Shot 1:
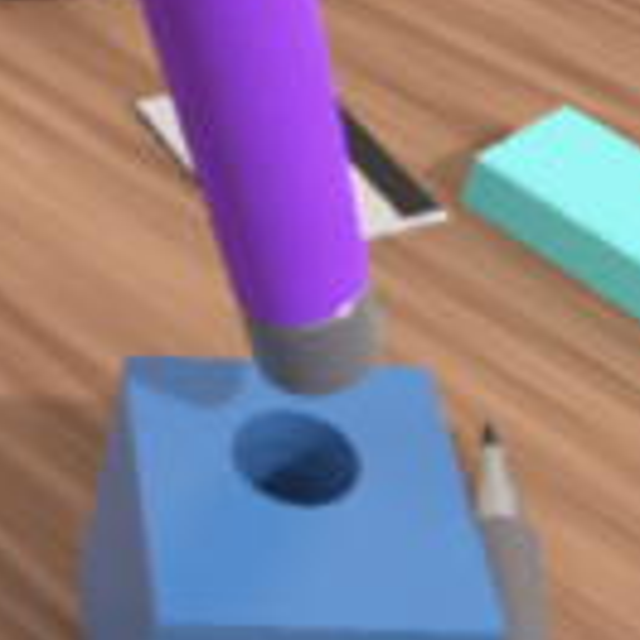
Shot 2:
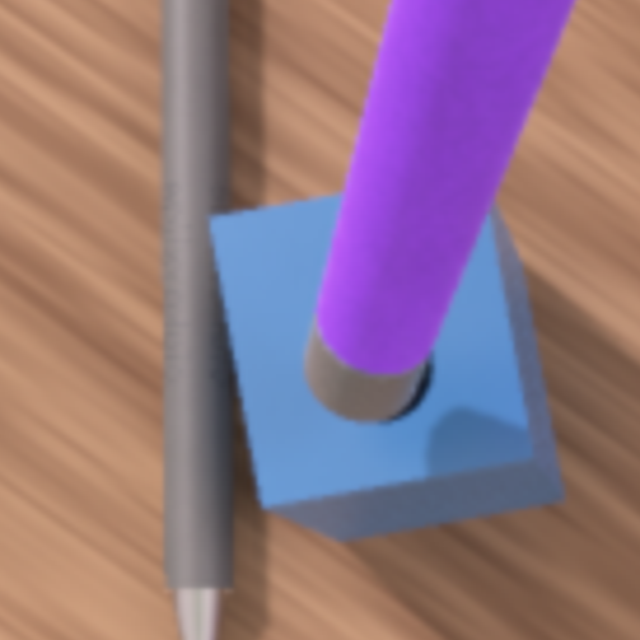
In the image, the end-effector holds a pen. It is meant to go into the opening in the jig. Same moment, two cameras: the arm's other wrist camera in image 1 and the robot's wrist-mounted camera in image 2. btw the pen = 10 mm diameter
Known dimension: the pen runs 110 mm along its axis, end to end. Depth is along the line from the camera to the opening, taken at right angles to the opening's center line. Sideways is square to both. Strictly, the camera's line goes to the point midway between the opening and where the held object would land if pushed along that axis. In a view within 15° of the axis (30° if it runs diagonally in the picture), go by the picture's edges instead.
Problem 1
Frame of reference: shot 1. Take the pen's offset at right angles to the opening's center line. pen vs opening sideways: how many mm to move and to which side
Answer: 1 mm, right
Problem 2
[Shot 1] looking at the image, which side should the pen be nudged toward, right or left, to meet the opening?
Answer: right
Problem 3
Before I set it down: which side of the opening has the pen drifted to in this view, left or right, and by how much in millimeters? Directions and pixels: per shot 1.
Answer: Left, 1 millimeter
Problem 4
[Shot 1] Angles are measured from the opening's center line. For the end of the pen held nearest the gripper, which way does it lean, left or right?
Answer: left
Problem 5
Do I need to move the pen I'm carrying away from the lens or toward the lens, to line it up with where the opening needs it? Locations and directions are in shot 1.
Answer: I need to move it toward the lens.
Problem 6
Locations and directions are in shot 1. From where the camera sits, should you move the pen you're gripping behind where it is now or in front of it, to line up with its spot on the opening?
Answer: In front
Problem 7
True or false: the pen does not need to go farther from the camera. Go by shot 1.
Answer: True
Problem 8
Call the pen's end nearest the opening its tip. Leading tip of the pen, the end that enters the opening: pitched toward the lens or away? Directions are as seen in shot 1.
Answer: Away
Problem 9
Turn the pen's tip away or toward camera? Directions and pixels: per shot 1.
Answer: toward
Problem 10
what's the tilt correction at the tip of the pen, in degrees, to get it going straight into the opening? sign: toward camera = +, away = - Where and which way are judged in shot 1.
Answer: +18°
